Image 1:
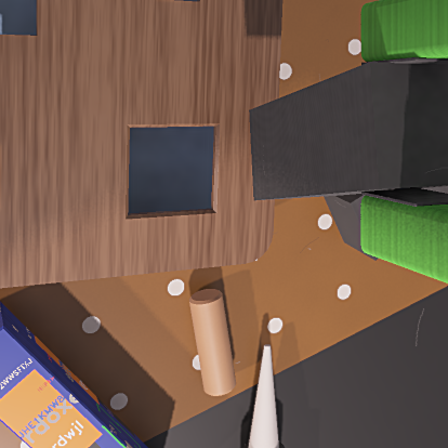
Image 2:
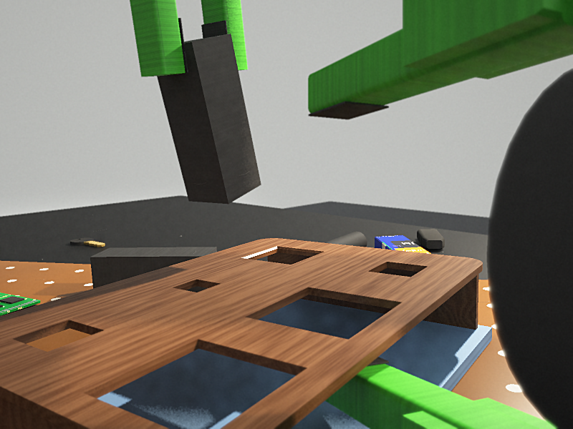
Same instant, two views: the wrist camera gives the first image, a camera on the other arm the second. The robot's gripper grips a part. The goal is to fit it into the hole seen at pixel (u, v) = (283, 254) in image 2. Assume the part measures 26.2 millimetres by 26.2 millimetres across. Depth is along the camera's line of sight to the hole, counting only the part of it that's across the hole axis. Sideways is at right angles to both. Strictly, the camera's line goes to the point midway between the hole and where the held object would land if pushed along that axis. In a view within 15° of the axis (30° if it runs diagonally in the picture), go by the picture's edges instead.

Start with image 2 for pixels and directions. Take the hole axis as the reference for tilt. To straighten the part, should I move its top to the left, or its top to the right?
Top to the right

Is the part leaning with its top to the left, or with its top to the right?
Top to the left

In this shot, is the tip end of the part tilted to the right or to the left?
It's tilted to the right.

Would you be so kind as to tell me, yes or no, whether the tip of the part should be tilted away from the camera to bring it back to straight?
No

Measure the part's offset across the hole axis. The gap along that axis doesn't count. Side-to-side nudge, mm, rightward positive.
27 mm

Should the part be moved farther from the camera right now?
No

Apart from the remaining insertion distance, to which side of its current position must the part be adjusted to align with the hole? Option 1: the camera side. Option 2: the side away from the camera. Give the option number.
1

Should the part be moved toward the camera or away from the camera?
toward the camera
